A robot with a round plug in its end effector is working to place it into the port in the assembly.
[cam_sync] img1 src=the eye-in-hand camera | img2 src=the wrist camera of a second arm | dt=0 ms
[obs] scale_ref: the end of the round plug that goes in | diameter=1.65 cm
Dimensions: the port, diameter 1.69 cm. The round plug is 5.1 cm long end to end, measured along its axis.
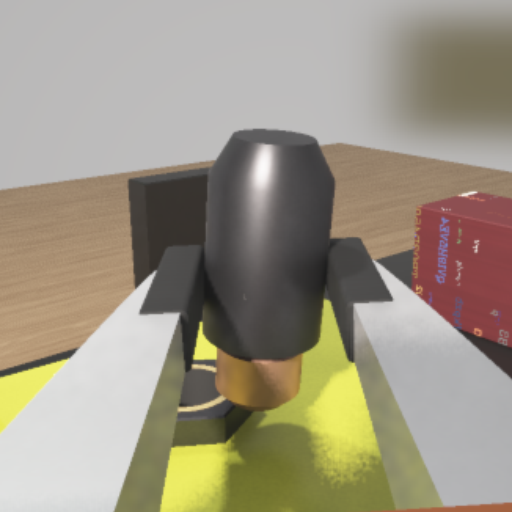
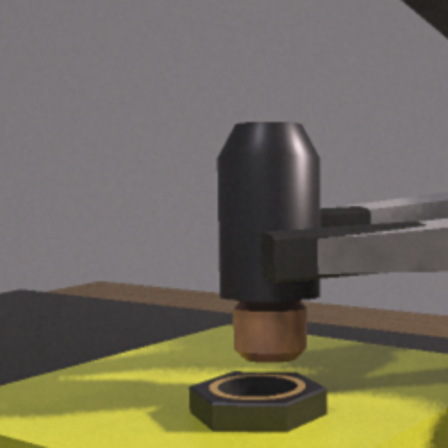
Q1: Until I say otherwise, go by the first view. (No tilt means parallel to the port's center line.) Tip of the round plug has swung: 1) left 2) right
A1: 1
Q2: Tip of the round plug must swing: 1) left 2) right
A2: 2
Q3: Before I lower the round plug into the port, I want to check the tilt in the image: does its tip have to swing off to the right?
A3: Yes
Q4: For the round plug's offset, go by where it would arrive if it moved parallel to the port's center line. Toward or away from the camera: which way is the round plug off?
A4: Toward the camera
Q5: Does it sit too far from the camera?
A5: No.
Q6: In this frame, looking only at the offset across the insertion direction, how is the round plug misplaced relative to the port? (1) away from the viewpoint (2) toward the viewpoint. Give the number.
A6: 2
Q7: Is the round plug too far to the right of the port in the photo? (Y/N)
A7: Y
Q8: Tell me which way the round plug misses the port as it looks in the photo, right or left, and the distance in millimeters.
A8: Right, 14.1 millimeters
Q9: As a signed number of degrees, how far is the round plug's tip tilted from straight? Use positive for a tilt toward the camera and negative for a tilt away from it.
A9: -2.4°
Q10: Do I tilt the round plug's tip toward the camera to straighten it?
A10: Yes.
